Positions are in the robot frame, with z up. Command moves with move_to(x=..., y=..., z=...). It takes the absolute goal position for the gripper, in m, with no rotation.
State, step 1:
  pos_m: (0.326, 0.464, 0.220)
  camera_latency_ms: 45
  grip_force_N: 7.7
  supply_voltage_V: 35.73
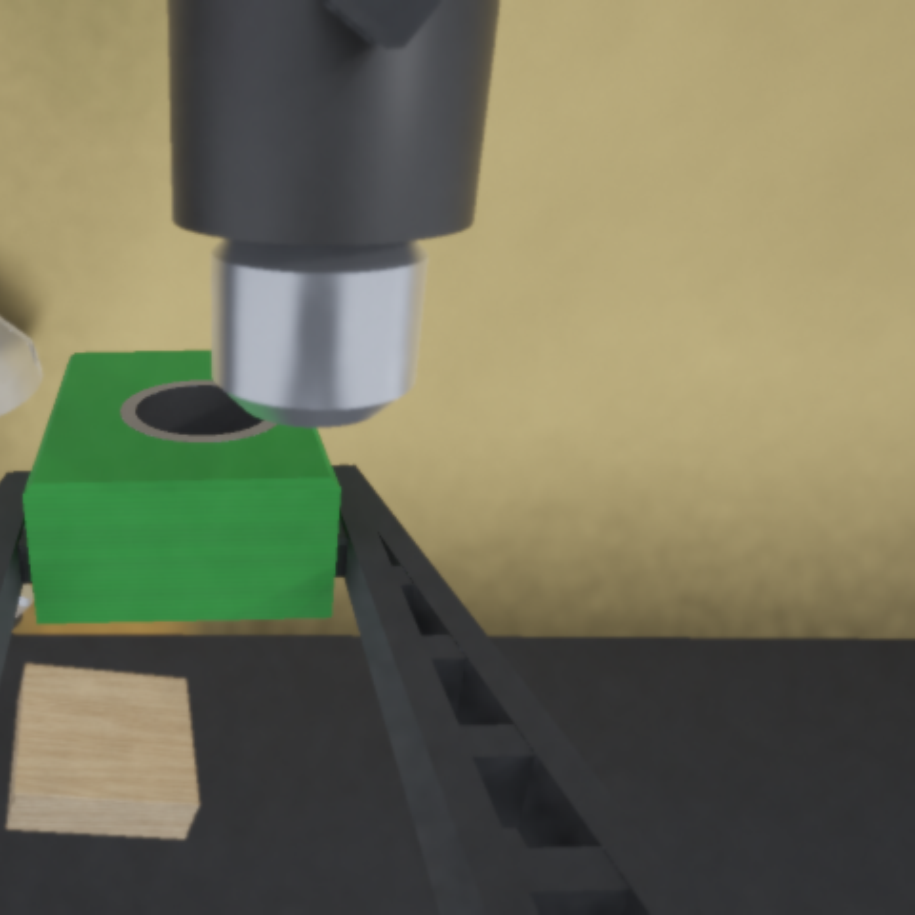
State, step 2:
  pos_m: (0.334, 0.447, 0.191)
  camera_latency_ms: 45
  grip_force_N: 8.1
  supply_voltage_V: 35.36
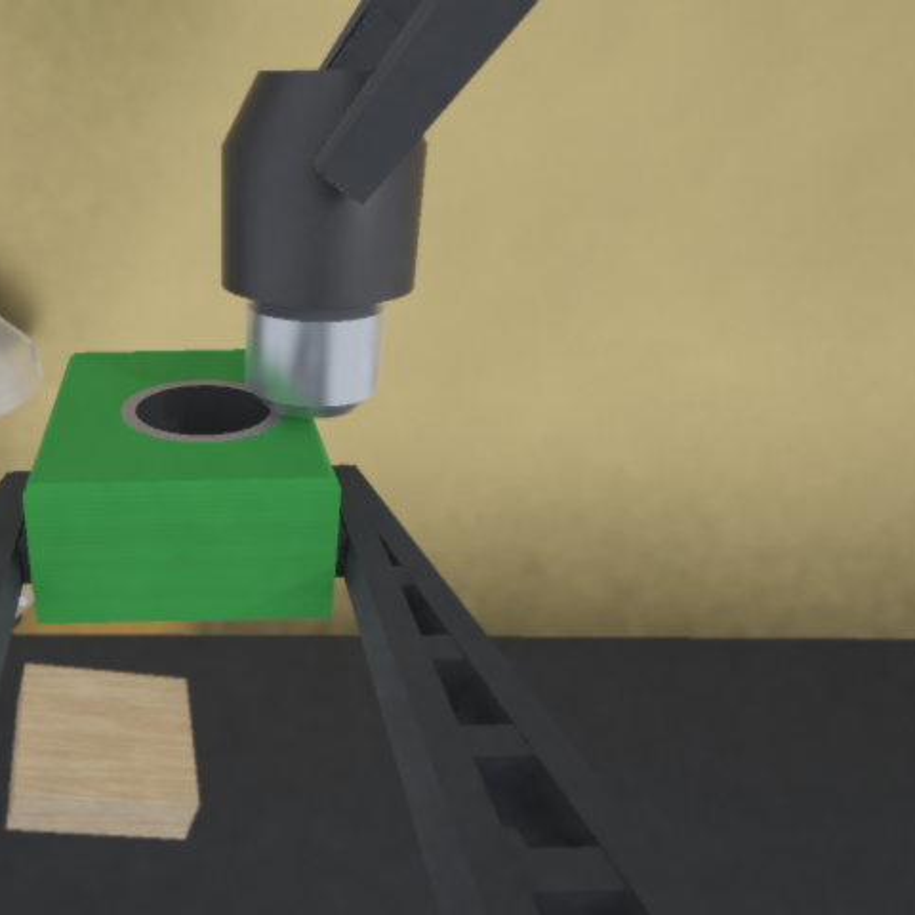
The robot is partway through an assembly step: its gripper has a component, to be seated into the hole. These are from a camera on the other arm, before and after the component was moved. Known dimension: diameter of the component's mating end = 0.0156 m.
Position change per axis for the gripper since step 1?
(0.008, -0.017, -0.029)

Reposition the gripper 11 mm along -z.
move_to(x=0.334, y=0.447, z=0.180)
